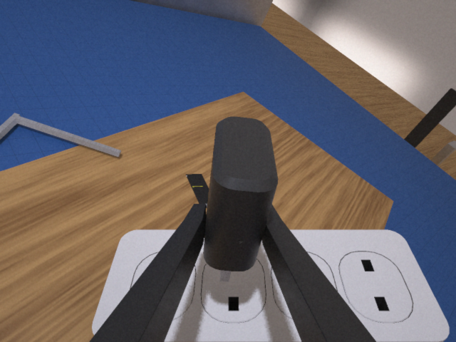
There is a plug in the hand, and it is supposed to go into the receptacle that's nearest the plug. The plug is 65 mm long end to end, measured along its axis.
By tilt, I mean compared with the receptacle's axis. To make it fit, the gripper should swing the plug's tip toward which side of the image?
Right
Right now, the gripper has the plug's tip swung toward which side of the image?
Left
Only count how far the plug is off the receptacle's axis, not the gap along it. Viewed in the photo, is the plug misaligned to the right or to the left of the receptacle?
Left
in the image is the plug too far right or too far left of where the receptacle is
too far left
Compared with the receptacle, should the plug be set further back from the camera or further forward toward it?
Further forward
